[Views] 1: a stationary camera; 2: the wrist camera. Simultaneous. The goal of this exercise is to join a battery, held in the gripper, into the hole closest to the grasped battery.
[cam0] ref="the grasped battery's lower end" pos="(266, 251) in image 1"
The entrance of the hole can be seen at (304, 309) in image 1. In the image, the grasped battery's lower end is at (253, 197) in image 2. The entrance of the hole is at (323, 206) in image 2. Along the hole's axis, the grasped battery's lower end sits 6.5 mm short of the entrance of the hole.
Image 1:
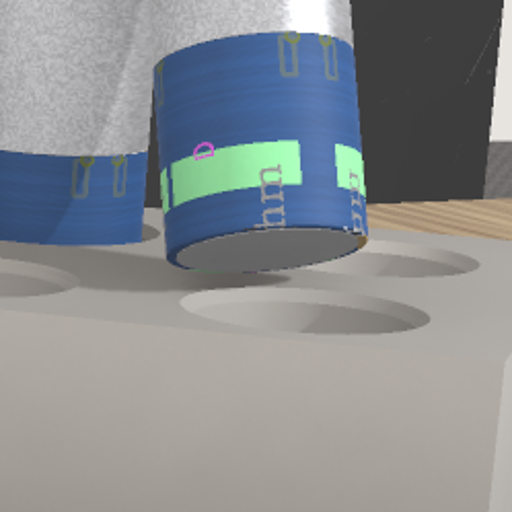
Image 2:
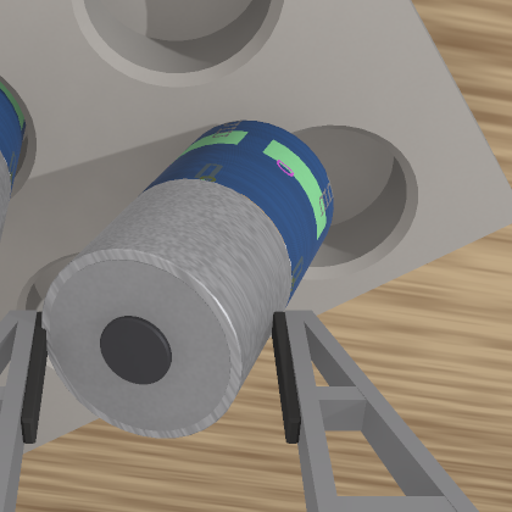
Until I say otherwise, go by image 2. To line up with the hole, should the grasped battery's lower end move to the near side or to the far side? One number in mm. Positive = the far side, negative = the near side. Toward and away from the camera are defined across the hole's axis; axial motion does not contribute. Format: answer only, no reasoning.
10.1

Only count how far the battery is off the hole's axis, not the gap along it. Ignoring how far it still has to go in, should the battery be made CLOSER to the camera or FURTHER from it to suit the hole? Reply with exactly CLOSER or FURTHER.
FURTHER

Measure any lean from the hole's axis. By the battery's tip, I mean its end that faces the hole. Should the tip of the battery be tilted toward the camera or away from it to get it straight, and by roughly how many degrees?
Toward the camera, 15°

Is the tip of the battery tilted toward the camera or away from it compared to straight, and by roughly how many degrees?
Away from the camera, 15°
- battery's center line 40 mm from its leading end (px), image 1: (249, 16)
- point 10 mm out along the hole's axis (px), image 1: (309, 248)
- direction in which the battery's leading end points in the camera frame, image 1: [0.05, 0.99, -0.12]
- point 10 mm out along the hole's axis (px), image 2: (330, 234)
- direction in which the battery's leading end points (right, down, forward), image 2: [0.37, -0.40, 0.84]
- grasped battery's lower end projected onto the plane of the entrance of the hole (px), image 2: (251, 179)
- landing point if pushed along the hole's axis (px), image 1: (263, 290)
